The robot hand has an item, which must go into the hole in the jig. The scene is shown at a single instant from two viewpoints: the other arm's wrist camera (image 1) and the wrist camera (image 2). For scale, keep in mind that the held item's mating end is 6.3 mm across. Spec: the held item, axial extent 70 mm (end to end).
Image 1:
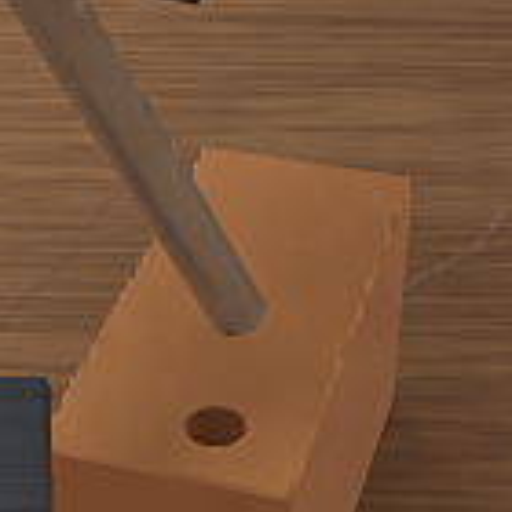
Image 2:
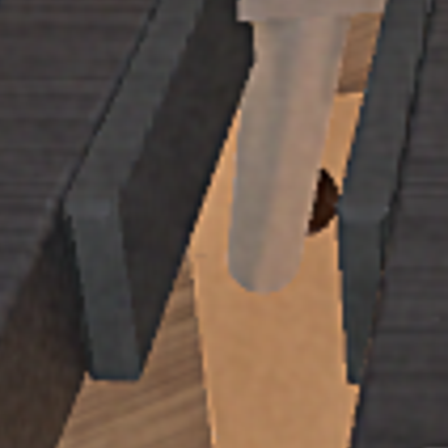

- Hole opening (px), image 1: [215, 426]
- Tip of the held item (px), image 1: [239, 313]
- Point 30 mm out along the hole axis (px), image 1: [216, 200]
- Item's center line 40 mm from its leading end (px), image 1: [90, 70]
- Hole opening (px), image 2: [301, 199]
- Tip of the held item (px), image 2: [263, 258]
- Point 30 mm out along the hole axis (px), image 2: [234, 224]
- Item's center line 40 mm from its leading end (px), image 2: [292, 65]
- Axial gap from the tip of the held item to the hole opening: 13.2 mm
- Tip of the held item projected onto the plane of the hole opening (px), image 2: [291, 244]
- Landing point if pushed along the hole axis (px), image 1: [237, 407]

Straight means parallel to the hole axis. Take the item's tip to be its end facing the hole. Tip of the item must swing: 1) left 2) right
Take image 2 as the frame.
2

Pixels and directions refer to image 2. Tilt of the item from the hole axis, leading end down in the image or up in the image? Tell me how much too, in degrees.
Down, 23°

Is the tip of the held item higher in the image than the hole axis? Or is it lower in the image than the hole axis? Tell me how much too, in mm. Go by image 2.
Lower, 4.2 mm

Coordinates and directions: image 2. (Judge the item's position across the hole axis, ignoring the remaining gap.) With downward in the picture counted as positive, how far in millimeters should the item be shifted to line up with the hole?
-4.2 mm
